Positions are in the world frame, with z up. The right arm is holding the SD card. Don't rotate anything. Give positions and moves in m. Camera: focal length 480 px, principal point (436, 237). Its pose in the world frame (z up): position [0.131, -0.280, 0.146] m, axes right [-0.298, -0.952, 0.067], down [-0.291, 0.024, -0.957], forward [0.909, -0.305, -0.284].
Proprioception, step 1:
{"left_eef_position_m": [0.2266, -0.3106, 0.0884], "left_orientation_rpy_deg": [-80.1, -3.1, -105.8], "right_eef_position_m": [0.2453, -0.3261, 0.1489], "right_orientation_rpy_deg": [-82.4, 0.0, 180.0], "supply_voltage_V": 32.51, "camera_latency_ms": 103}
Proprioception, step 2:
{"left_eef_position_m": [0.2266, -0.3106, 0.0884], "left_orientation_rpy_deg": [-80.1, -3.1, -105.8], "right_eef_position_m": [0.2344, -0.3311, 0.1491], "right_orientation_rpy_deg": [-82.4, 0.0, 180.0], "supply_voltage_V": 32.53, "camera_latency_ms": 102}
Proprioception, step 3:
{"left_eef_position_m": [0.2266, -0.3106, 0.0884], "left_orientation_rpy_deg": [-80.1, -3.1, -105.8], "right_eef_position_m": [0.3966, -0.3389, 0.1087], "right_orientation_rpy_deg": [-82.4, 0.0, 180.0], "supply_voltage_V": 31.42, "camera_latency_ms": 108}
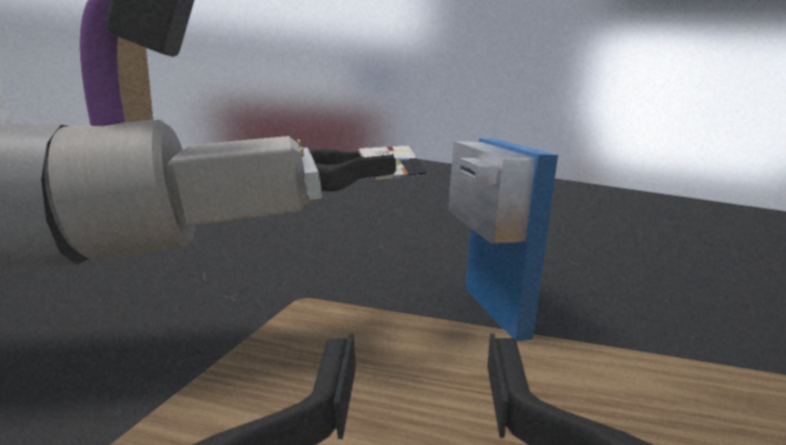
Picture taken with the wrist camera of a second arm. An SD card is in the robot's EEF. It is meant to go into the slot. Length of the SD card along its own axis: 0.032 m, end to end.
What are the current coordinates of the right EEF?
[0.3966, -0.3389, 0.1087]

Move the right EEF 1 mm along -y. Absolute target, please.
[0.3966, -0.3399, 0.1087]
